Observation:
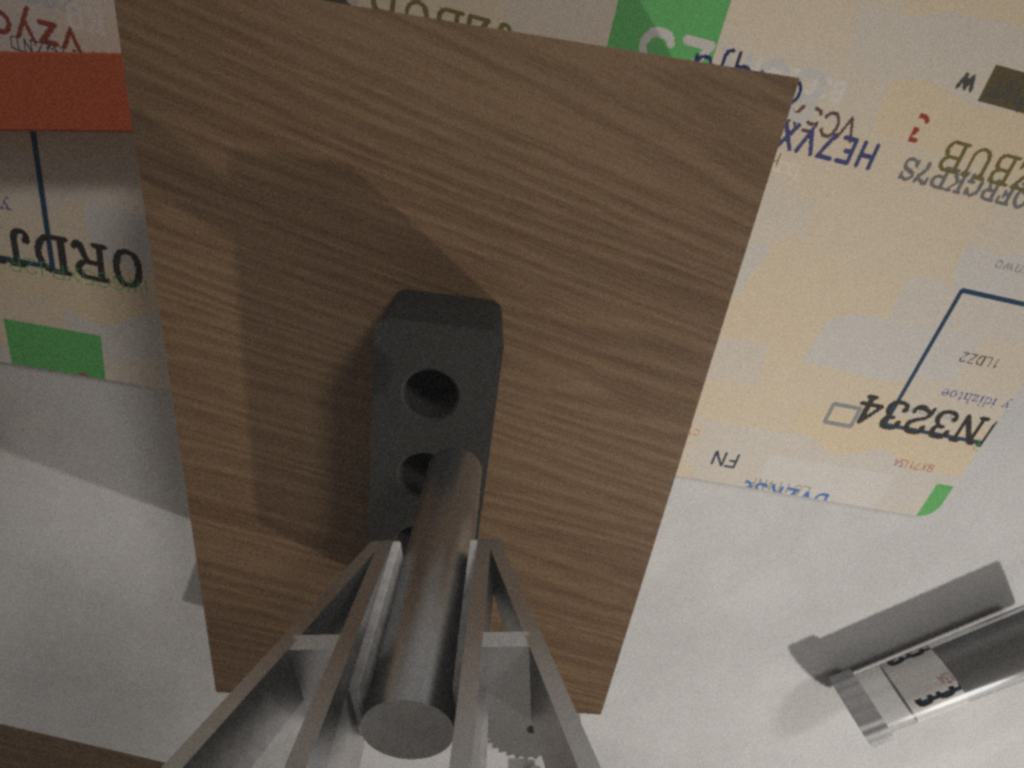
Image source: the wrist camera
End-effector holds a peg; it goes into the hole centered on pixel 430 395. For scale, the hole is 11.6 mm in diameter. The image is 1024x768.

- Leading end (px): (455, 470)
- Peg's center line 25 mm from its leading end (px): (438, 559)
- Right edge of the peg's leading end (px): (481, 475)
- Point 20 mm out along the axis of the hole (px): (418, 444)
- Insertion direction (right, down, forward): [-0.03, -0.42, 0.90]
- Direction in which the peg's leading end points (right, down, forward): [0.01, -0.43, 0.90]
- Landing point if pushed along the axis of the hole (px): (458, 439)
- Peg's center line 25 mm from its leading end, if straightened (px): (444, 558)
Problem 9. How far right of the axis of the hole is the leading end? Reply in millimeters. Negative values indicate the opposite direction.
7.8
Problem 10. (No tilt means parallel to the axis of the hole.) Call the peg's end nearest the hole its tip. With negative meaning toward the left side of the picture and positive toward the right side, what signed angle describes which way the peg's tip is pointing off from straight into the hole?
+2.2°
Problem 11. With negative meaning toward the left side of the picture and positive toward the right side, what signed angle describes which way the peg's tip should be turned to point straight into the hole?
-2.2°
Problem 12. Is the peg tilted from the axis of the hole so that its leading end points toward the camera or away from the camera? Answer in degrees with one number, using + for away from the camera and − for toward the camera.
-0.5
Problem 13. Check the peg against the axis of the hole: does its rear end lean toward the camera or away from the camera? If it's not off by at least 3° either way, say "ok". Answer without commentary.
ok
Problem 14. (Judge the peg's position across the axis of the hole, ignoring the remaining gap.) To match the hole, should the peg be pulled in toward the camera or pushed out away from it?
Pulled in
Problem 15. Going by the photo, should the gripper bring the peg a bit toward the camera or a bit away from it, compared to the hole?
A bit toward the camera, 9.6 mm.
